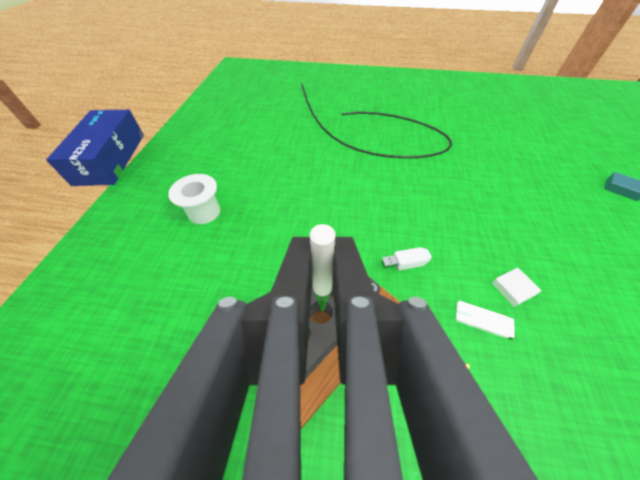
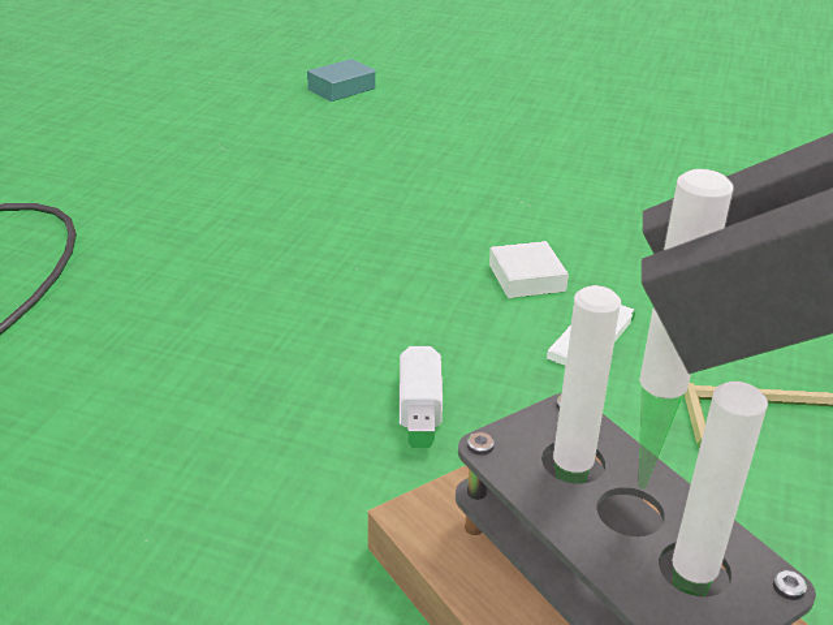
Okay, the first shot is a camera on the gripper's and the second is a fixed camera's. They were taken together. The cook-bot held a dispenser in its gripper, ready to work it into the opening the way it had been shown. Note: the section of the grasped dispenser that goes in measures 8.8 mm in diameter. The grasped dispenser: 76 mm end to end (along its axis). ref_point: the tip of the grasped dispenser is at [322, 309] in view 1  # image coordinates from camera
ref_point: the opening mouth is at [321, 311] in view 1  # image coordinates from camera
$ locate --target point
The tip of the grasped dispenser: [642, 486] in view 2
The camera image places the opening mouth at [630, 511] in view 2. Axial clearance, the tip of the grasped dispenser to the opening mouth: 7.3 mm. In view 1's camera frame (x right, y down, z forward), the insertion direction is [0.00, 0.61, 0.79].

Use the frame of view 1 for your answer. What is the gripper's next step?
It's lined up and straight, so push it straight in.
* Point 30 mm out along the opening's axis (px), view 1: [320, 290]
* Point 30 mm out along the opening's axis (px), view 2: [651, 410]
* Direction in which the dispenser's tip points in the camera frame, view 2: [-0.02, 0.83, 0.56]
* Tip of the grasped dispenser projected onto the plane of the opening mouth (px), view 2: [637, 509]
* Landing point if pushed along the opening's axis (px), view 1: [322, 314]
